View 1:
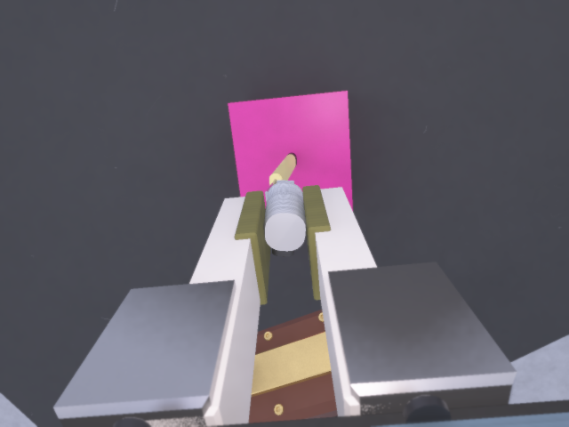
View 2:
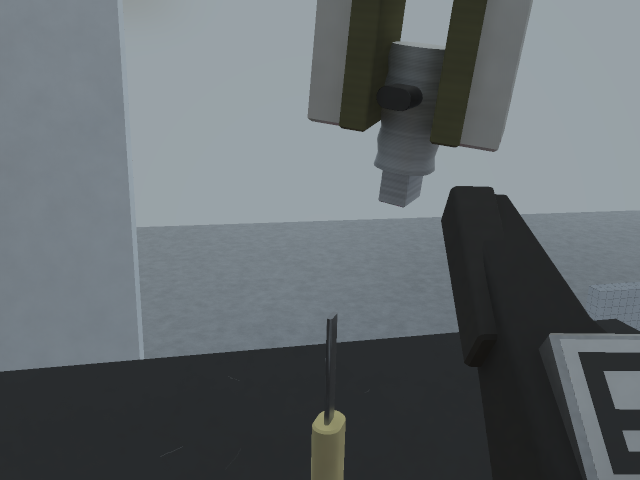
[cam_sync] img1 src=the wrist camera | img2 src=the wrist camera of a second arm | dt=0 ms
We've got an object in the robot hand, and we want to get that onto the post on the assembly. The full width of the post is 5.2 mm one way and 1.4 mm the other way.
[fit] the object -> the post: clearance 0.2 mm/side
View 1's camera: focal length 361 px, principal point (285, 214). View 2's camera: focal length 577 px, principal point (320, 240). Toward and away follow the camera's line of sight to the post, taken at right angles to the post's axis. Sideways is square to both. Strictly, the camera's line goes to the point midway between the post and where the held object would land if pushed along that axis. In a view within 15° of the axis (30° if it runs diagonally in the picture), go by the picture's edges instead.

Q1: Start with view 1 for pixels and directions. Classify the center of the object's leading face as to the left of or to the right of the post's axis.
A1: right
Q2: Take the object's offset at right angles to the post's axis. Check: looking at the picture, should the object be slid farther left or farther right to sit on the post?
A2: Farther left
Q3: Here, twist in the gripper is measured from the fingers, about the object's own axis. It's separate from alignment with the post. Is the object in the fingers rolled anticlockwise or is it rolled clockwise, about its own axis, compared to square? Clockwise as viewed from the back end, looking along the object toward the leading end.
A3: clockwise
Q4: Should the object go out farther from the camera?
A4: Yes
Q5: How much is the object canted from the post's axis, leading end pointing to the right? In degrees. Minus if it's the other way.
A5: -9.4
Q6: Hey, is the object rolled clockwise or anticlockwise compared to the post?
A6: clockwise
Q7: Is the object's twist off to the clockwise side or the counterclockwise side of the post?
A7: clockwise
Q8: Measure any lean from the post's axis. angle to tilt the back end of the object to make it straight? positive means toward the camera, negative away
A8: +1.6°
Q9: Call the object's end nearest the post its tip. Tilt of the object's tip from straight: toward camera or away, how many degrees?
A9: Toward, 1.6°
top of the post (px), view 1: (267, 196)
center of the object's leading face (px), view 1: (285, 192)
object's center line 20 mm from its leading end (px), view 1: (285, 213)
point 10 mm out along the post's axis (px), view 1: (263, 202)
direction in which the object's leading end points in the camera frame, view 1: [0.00, -0.40, 0.92]
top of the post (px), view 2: (332, 315)
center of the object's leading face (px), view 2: (399, 199)
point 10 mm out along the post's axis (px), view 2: (333, 276)
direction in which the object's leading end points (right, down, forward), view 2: [-0.09, 0.91, 0.40]
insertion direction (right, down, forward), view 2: [-0.02, 0.97, 0.26]
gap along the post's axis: 28.5 mm
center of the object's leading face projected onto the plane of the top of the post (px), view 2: (392, 311)
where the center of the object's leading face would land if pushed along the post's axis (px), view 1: (292, 177)
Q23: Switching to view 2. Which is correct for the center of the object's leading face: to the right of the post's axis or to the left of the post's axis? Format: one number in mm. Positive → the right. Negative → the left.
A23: +14.8
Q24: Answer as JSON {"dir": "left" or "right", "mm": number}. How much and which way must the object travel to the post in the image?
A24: {"dir": "left", "mm": 14.8}
